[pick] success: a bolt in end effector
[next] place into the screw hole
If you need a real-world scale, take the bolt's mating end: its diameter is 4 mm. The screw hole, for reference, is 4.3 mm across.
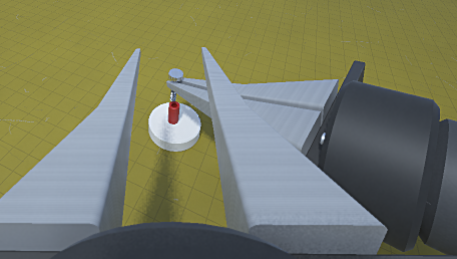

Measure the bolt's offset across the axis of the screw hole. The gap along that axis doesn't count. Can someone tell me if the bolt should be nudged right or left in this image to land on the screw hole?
It should be nudged right.
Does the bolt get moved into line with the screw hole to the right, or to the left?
right
